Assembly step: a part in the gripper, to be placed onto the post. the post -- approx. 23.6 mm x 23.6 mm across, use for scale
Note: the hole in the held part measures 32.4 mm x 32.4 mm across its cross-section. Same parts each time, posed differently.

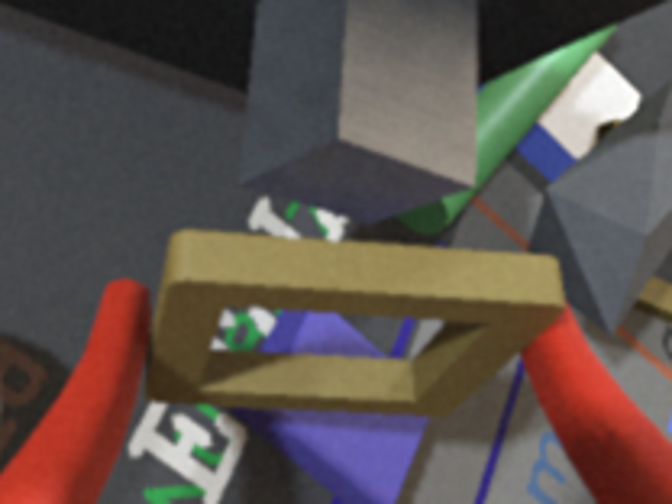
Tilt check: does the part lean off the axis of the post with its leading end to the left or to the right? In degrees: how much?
5.3° left
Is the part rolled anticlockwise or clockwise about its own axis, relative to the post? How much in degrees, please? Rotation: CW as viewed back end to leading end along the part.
24.6° anticlockwise
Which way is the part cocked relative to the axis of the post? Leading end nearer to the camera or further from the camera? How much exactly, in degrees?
7.3° further
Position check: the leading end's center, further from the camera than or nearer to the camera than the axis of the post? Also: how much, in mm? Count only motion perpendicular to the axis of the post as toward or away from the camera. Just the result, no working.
2.0 mm further
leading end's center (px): [329, 314]
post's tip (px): [354, 185]
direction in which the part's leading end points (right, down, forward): [0.00, -0.85, 0.52]

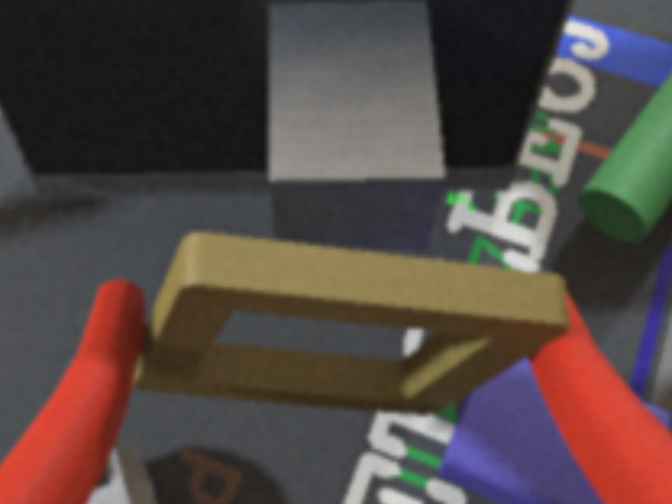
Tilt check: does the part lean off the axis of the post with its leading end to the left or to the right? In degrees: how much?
1.8° right
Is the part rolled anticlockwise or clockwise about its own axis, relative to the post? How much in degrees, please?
15.4° clockwise
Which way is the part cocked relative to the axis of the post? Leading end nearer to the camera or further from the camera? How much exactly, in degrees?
2.2° nearer
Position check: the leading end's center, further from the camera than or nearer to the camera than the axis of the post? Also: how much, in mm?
2.9 mm nearer
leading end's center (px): [328, 316]
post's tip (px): [354, 217]
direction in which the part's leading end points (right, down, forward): [0.03, -0.87, 0.49]

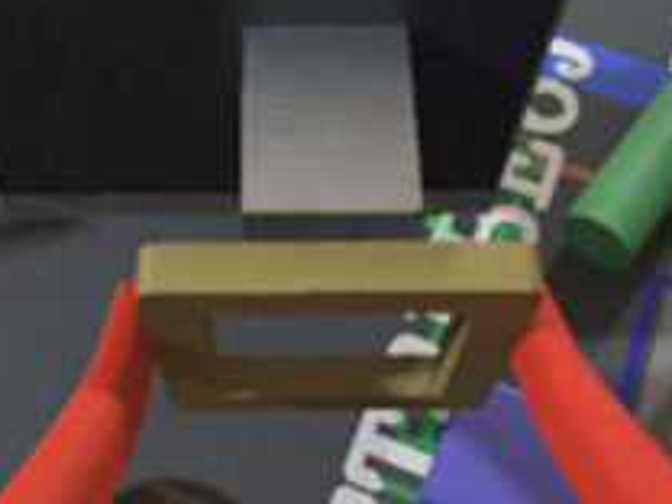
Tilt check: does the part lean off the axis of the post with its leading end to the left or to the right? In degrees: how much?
0.0°
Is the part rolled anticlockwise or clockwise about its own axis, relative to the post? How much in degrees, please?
0.0°
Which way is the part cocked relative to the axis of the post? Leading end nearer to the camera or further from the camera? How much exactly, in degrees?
0.0°
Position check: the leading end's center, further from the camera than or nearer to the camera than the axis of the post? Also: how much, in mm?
0.0 mm
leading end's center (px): [331, 314]
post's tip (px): [328, 249]
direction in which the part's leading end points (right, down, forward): [0.00, -0.85, 0.52]

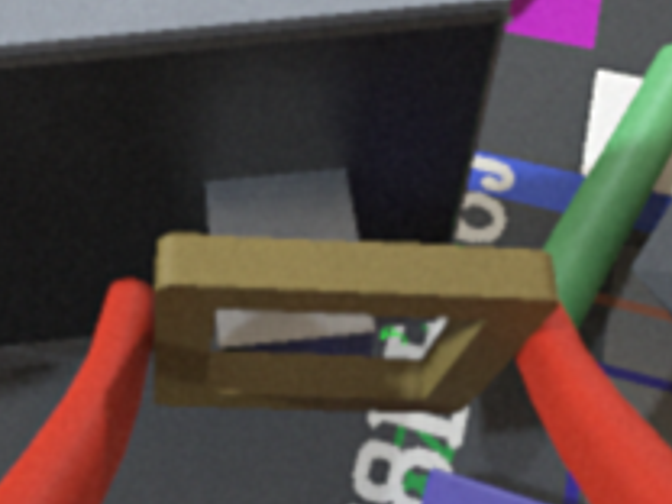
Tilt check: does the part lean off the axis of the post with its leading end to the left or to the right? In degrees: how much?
6.4° right
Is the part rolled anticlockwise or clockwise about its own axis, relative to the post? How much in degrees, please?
6.9° clockwise
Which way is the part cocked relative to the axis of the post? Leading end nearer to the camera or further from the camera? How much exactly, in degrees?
5.6° nearer
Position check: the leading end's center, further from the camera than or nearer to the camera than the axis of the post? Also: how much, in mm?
27.8 mm nearer
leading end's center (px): [330, 314]
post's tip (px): [297, 371]
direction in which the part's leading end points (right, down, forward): [0.00, -0.85, 0.52]

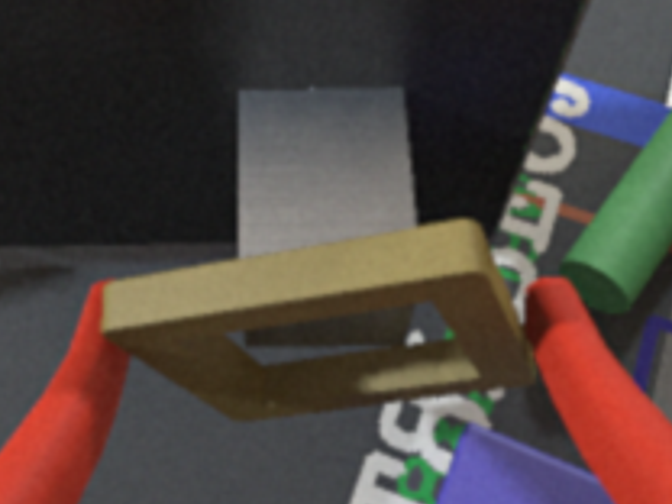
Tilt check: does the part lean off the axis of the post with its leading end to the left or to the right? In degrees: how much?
1.1° left
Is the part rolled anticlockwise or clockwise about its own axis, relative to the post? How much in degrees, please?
18.9° anticlockwise
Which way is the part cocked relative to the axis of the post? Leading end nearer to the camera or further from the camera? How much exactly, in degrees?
0.6° nearer
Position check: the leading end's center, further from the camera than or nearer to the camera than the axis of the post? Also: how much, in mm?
3.4 mm nearer
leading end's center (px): [333, 315]
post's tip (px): [327, 318]
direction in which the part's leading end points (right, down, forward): [-0.03, -0.86, 0.51]

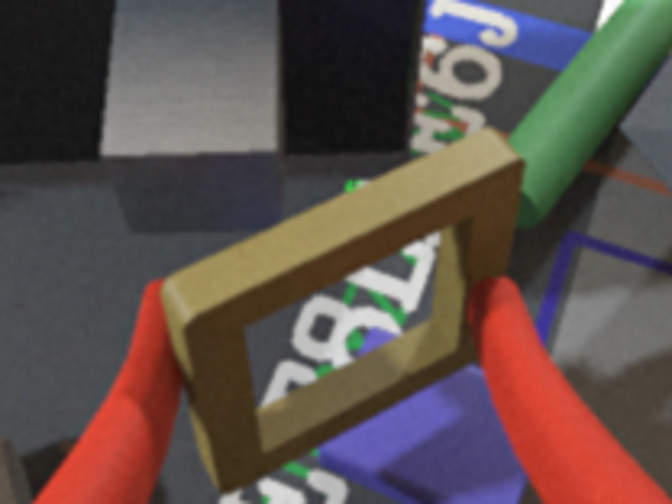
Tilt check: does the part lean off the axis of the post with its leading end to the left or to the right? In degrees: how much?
28.2° left
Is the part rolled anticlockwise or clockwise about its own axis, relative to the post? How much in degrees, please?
2.4° clockwise
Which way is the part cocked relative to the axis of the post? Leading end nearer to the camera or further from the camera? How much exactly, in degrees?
12.4° further
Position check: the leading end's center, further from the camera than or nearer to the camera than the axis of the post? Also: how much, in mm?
1.2 mm further
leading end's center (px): [338, 305]
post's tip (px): [198, 195]
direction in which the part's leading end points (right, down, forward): [-0.47, -0.63, 0.62]

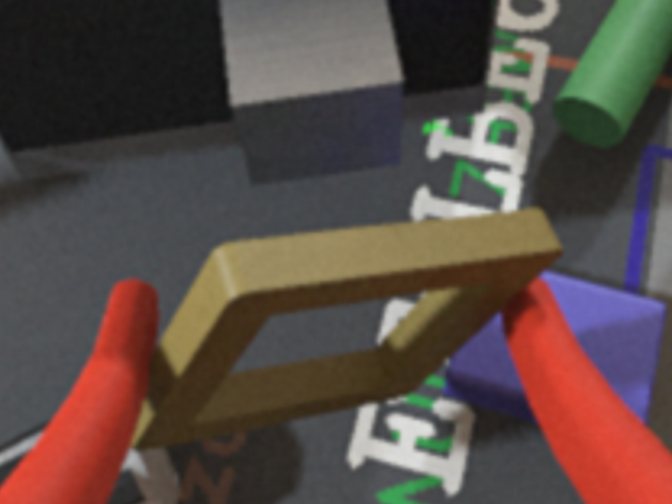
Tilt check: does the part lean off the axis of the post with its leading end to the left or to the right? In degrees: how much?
11.8° left
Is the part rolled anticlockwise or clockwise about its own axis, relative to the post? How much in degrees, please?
26.4° clockwise
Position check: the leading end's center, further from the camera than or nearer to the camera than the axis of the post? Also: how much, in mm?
2.6 mm further
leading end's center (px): [322, 313]
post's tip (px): [321, 137]
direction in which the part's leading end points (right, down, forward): [-0.30, -0.80, 0.51]

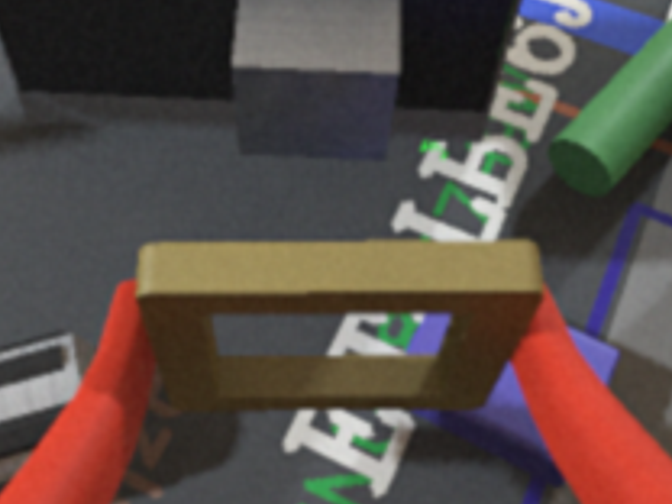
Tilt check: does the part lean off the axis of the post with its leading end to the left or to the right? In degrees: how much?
3.9° left
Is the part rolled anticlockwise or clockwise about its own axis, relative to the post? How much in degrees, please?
0.0°
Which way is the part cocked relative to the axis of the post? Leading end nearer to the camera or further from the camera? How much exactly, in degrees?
2.3° nearer
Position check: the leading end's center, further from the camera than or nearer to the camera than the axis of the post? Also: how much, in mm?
1.5 mm further
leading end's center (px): [331, 314]
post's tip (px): [313, 116]
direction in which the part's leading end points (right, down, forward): [0.00, -0.85, 0.52]
